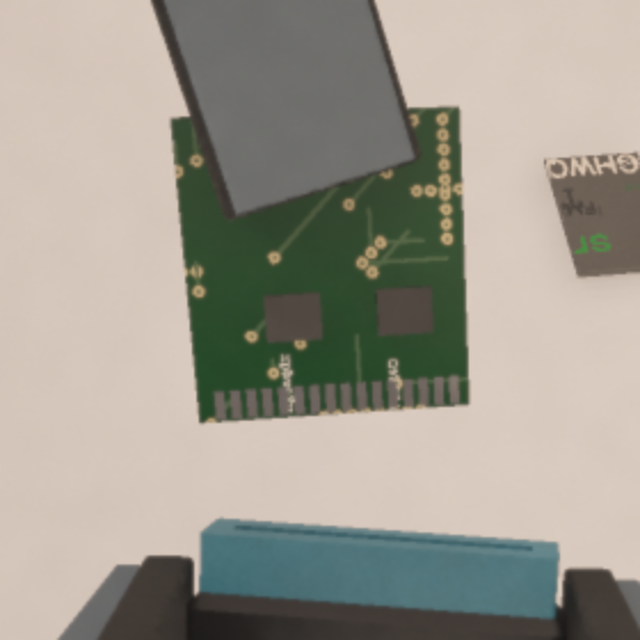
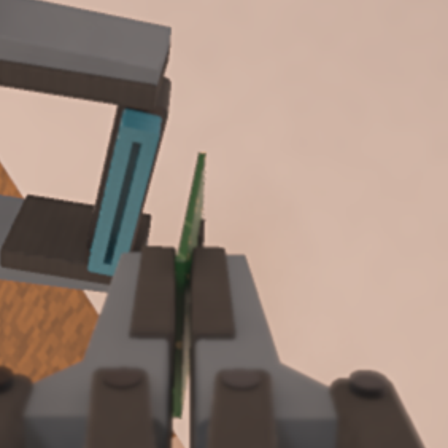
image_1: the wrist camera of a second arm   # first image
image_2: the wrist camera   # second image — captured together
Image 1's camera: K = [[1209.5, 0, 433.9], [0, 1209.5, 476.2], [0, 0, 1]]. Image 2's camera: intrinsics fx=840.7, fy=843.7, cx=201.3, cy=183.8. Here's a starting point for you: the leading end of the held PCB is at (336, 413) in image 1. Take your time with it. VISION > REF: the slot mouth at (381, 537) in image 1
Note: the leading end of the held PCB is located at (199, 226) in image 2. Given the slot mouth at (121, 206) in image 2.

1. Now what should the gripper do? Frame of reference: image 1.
Swing the held PCB's rear end 5.5° right and 4.8° to the far side, pivoting on its leading end. Twist it 12.8° clockwise, as seen from its rear end. Shift the held PCB 6.3 mm right and 17.2 mm to the near side. Then guide it straight in.
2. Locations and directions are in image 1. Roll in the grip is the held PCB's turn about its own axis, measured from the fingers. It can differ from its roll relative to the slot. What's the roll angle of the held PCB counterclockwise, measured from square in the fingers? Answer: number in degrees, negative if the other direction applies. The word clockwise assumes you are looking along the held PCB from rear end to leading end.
-0.4
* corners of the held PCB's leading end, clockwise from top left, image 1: (199, 421), (468, 403), (470, 405), (199, 424)
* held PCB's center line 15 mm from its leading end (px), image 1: (328, 297)
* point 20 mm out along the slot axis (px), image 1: (389, 367)
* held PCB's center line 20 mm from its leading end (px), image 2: (189, 283)
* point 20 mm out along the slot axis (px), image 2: (111, 266)
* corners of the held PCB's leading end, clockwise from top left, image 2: (198, 151), (206, 151), (201, 293), (193, 293)
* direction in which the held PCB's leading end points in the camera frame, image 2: [0.09, -0.49, 0.86]
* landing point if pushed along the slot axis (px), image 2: (201, 191)
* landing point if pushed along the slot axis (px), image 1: (332, 504)
